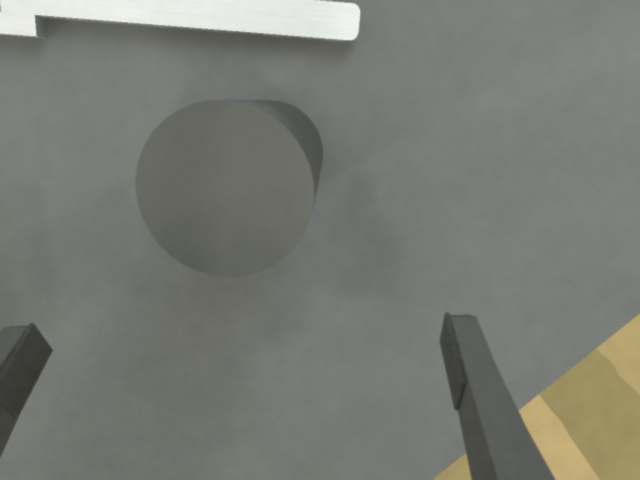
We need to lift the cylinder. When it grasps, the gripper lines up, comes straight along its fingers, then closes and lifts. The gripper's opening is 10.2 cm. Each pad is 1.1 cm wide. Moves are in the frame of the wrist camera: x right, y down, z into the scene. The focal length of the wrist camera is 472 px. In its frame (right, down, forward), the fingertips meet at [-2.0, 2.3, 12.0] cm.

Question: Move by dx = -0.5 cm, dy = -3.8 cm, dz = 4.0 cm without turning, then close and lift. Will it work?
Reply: Yes

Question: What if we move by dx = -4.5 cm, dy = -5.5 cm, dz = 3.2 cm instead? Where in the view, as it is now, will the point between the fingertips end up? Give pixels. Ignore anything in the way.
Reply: [117, 142]

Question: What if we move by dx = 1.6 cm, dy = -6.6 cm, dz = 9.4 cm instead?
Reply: [310, 145]

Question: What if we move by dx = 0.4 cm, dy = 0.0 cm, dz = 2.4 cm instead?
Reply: [266, 316]

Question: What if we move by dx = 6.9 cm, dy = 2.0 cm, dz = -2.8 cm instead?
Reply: [571, 461]

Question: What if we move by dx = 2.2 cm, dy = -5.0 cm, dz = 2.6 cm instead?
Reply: [324, 155]

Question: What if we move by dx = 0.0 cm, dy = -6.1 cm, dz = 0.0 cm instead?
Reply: [239, 93]

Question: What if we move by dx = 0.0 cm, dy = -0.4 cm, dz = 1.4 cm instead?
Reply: [246, 309]

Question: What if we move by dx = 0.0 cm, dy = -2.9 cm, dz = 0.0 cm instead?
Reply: [239, 218]
